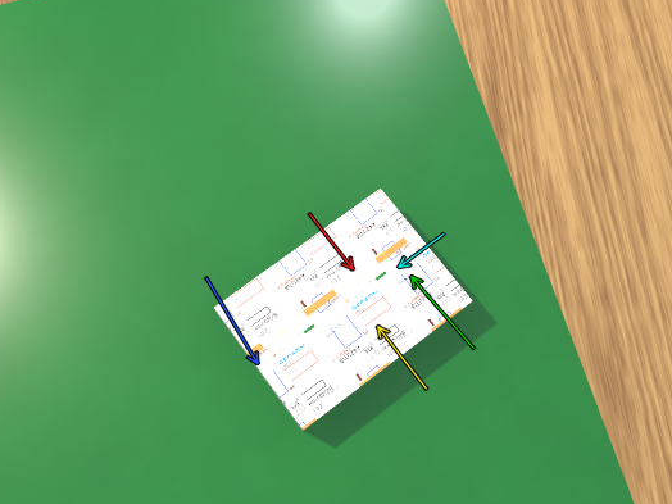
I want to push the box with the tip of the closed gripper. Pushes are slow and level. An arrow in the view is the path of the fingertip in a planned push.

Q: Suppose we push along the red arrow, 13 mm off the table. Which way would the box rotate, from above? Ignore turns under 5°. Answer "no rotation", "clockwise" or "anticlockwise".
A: clockwise
